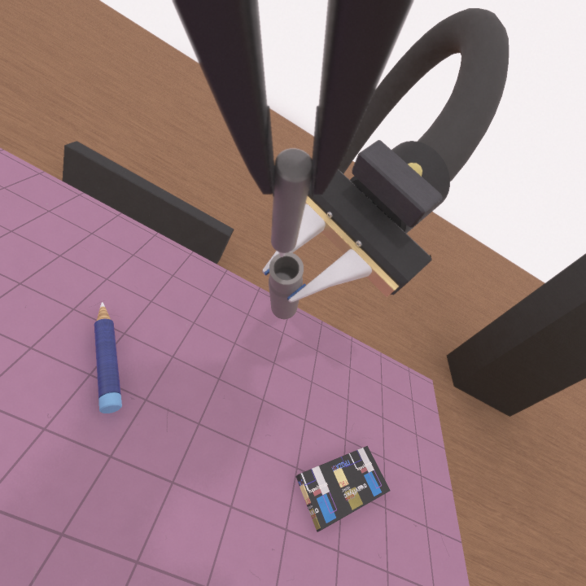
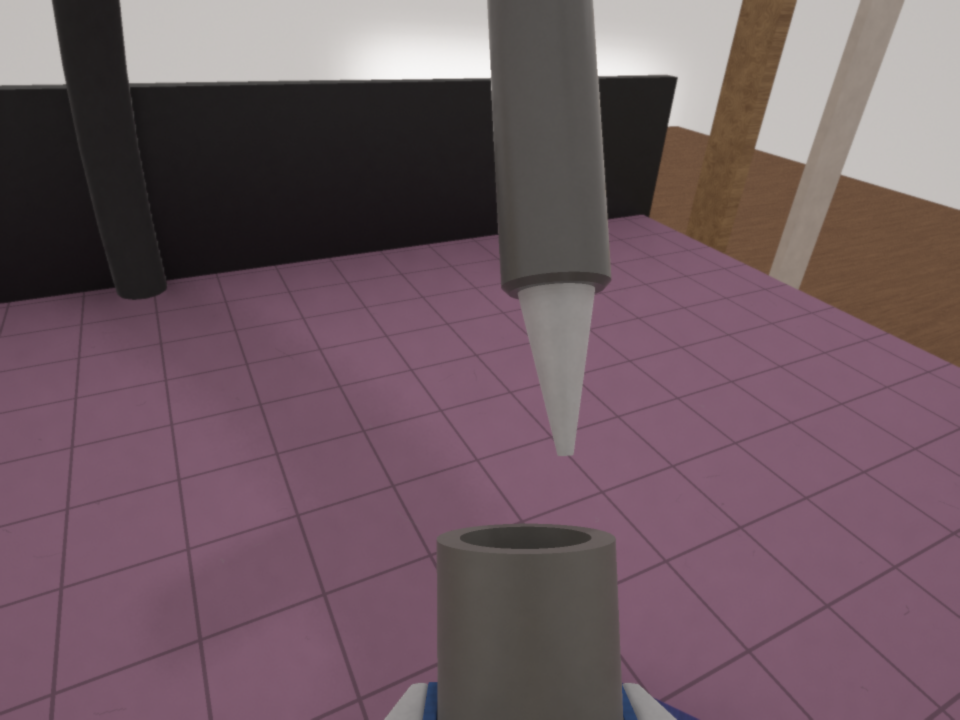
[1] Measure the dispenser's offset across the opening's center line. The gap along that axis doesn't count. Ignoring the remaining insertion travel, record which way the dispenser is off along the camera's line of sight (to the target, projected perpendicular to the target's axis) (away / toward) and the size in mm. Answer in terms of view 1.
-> Away, 4.7 mm
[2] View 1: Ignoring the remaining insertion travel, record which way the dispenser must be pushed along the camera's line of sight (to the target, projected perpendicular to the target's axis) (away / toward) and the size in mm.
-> Toward, 4.7 mm
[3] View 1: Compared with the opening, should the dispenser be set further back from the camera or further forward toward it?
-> Further forward
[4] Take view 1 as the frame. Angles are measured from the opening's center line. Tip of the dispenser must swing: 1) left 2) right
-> 2
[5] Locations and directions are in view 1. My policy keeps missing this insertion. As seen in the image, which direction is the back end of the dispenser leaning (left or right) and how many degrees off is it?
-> Right, 3 degrees
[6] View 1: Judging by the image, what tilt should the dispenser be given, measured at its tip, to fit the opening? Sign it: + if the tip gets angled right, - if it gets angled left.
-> 3°
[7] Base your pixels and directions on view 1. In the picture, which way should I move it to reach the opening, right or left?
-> right
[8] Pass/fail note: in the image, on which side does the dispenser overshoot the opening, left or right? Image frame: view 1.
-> Left
